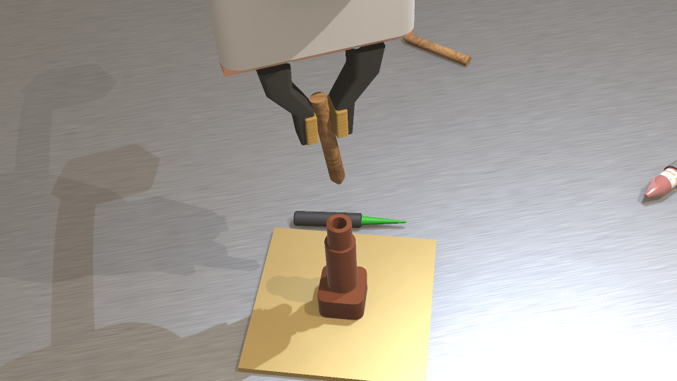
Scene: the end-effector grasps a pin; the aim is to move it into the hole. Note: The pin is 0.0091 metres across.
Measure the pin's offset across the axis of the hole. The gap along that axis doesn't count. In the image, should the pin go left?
Yes
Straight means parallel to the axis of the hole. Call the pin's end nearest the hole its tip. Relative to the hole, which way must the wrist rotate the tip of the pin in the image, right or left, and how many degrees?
Left, 7 degrees
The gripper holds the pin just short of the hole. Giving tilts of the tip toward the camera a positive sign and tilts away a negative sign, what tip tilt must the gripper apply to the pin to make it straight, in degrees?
+3°
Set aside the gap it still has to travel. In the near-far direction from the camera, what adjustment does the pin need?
Move it nearer the camera.
